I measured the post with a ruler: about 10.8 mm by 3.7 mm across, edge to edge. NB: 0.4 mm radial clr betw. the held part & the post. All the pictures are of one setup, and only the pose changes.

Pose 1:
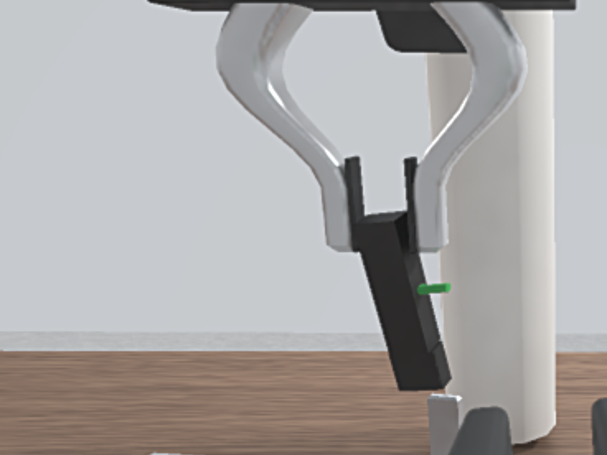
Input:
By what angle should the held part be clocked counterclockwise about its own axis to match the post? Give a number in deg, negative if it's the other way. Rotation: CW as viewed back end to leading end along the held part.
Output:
-1
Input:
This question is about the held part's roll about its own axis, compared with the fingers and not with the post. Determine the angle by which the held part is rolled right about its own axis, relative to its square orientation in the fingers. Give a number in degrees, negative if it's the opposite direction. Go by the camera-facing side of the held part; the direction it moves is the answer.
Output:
-9
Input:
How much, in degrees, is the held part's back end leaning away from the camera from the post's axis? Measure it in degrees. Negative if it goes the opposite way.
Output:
-6
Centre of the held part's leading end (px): (425, 385)
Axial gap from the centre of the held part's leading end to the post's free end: 0.8 cm

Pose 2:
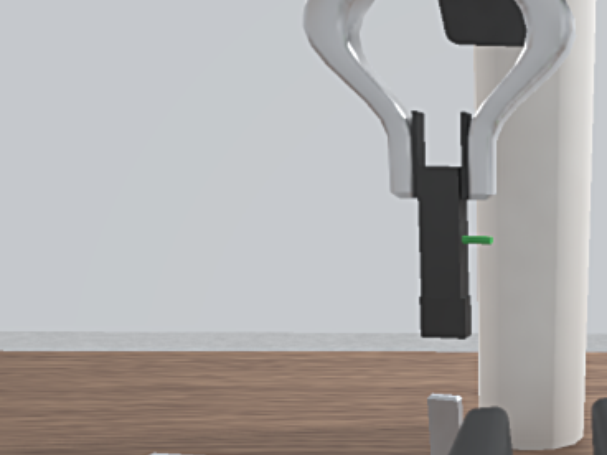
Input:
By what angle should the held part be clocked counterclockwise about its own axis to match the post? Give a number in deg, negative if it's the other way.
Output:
-6
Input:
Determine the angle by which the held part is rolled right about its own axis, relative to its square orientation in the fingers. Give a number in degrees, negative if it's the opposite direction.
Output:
-3
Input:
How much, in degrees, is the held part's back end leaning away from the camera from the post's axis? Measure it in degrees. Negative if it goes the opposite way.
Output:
5
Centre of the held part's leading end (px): (446, 336)
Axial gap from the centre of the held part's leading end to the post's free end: 1.9 cm

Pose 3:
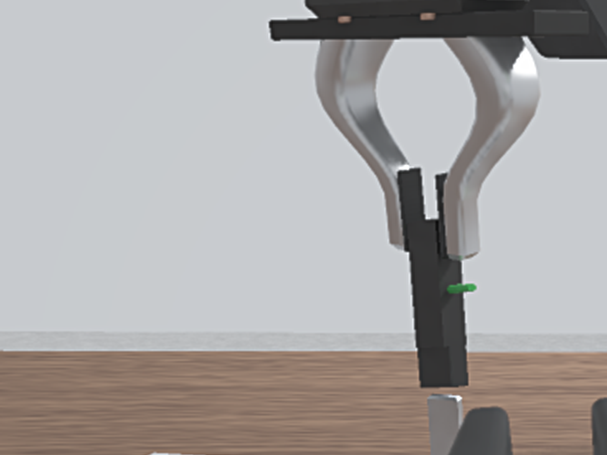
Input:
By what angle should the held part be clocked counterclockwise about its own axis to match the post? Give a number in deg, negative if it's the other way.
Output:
22
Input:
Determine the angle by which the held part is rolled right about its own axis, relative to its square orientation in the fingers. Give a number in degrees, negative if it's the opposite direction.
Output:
-1
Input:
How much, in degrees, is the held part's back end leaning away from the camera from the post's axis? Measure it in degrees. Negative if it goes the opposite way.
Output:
15
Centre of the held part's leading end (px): (444, 386)
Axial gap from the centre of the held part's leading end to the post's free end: 0.3 cm

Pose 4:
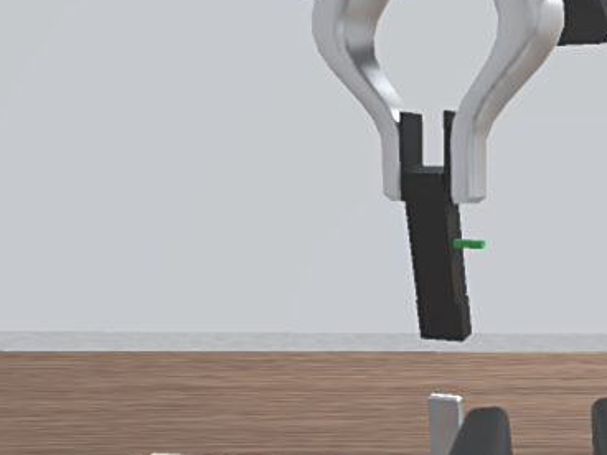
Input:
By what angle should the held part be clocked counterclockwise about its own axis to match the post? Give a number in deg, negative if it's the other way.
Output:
0
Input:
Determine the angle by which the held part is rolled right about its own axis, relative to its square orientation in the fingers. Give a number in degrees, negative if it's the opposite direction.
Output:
15
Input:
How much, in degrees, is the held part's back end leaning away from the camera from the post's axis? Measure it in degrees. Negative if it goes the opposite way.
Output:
-7
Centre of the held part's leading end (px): (446, 336)
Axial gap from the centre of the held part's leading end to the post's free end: 1.9 cm

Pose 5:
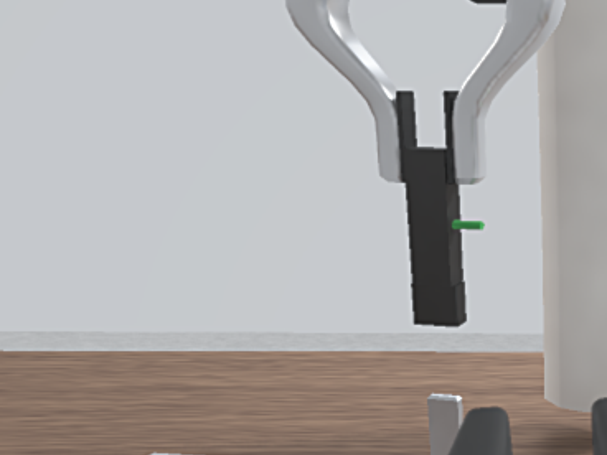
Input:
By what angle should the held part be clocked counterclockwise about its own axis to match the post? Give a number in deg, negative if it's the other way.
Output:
0
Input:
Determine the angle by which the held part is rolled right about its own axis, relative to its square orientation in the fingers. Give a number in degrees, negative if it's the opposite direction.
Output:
0
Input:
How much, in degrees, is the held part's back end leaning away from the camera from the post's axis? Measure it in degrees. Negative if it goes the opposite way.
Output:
0
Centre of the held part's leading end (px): (440, 323)
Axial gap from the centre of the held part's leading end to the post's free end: 2.5 cm
